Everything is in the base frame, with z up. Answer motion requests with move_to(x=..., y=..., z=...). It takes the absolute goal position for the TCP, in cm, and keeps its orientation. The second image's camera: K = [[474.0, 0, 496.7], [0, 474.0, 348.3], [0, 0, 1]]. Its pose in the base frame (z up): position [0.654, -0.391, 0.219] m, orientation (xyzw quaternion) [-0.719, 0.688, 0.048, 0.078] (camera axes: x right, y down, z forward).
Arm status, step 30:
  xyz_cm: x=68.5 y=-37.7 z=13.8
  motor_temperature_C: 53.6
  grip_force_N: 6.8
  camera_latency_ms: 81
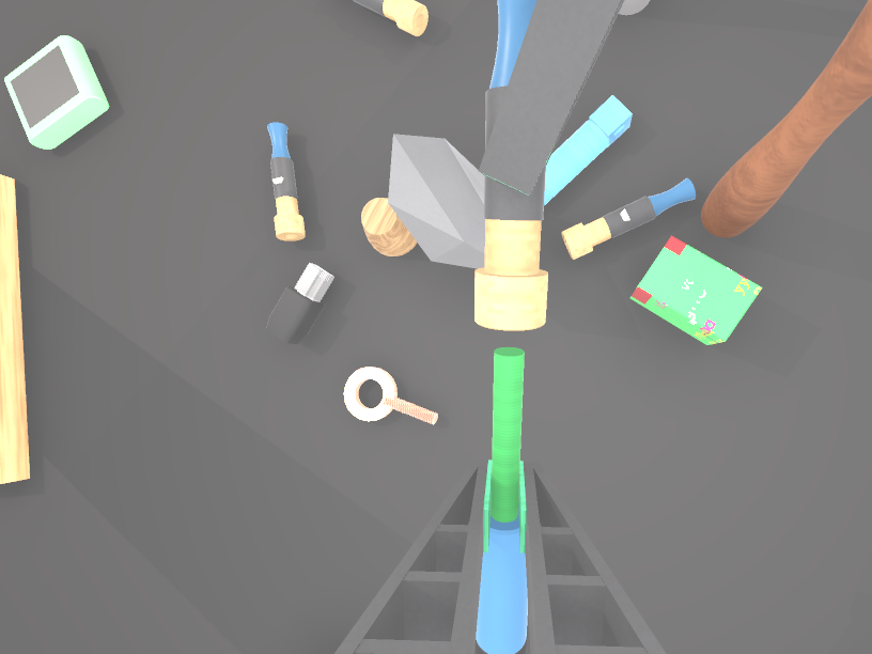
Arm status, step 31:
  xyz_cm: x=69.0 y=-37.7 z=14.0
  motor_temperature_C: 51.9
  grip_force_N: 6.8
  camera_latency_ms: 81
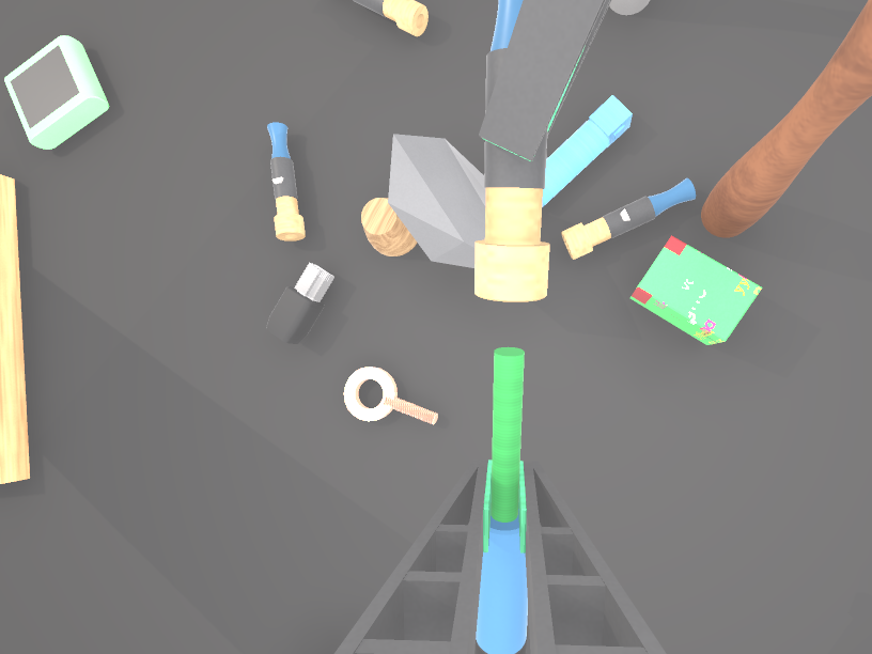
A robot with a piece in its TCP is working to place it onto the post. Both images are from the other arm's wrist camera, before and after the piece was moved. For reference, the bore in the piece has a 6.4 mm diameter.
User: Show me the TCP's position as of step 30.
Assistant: x=68.5 y=-37.7 z=13.8
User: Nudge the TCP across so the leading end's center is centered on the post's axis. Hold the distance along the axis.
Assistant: move_to(x=69.0, y=-37.7, z=14.0)
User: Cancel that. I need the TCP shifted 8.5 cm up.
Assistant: move_to(x=69.0, y=-37.7, z=22.5)
